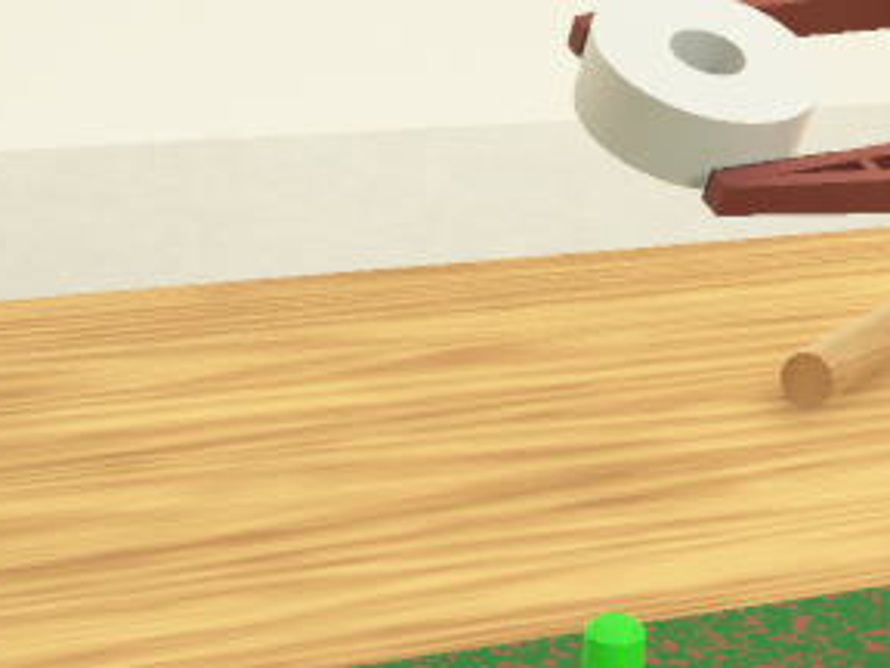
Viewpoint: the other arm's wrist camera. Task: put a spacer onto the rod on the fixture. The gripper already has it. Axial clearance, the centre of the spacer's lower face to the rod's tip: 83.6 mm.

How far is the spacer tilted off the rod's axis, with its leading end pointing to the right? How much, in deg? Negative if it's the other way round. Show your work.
Leading end at (684, 121)
10 mm back along its center line: (703, 64)
If it were straight, that would be at (690, 54)
The difference has a component of 14.2 px to the right
At about 6.7 px/mm, that's 14.2 / 6.7 = 2.1 mm
Its tail end leans asin(2.1 / 10) = 12° that way, so its leading end points to the left
Final answer: -12
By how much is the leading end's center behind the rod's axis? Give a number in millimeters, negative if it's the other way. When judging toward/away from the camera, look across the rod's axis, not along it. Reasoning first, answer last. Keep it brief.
Leading end at (684, 121), rod at (616, 621)
Gap along the axis ≈ 83.6 mm
Pushed straight on, it lands at (644, 613)
Its miss has a component of 9.4 px away from the viewer
Scale that way ≈ 2.52 px/mm
Offset = 9.4 / 2.52 = 3.7 mm
Final answer: 3.7
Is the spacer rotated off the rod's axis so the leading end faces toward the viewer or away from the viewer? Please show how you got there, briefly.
If it were straight, the spacer would be seen about 79° from end-on
It's seen about 60° from end-on
Its tail end leans 79 - 60 = 19° toward the viewer, so its leading end points away from the viewer
Final answer: Away
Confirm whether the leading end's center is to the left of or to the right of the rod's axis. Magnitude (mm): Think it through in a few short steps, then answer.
Leading end at (684, 121), rod at (616, 621)
Gap along the axis ≈ 83.6 mm
Pushed straight on, it lands at (644, 613)
Its miss has a component of 27.3 px to the right
Scale that way ≈ 5.82 px/mm
Offset = 27.3 / 5.82 = 4.7 mm
Final answer: 4.7 mm right
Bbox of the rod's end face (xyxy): [596, 612, 635, 629]
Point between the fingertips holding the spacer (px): (643, 113)
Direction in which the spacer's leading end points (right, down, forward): [-0.22, 0.65, 0.73]
